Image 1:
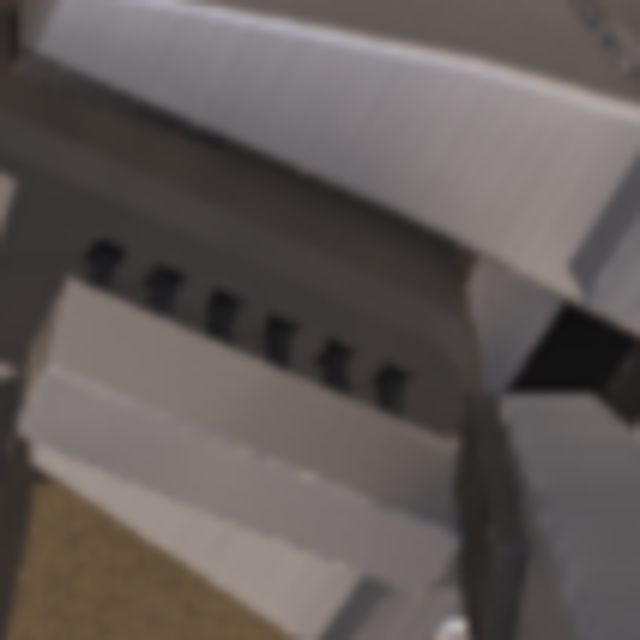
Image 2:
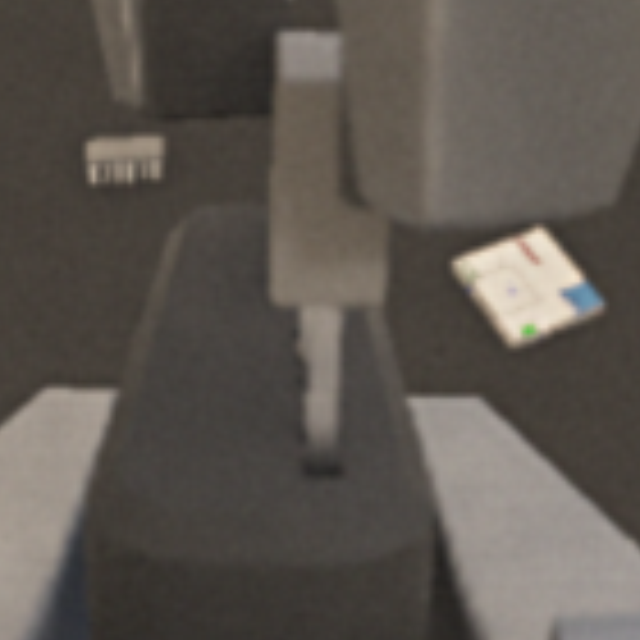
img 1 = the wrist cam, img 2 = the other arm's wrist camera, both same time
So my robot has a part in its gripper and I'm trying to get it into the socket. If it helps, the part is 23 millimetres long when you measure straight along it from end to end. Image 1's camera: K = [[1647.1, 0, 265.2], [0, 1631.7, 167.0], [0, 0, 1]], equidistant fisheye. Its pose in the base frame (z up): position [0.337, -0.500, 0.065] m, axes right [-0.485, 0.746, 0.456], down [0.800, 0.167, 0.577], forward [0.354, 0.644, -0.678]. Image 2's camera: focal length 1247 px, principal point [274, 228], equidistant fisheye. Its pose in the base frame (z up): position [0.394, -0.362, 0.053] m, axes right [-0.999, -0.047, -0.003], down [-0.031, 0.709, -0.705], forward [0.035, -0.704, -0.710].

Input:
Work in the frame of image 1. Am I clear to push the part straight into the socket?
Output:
Yes. It's lined up and straight, so slide it straight in.
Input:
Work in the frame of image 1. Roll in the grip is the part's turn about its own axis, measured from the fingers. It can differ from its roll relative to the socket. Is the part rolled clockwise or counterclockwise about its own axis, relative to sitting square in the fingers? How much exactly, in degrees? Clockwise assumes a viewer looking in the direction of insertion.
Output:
25 degrees clockwise
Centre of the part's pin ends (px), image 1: [249, 322]
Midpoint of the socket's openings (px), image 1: [250, 320]
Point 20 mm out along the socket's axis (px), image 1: [246, 459]
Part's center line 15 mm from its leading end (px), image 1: [245, 423]
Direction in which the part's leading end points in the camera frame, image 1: [0.01, -0.40, 0.92]
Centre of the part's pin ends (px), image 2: [313, 389]
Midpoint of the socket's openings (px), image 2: [315, 392]
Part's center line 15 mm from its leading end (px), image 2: [320, 177]
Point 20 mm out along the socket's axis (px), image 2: [324, 105]
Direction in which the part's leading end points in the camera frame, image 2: [-0.02, 0.97, 0.23]
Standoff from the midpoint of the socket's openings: 0.2 mm
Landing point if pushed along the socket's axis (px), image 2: [313, 391]
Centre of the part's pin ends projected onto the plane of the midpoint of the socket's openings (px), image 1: [249, 321]
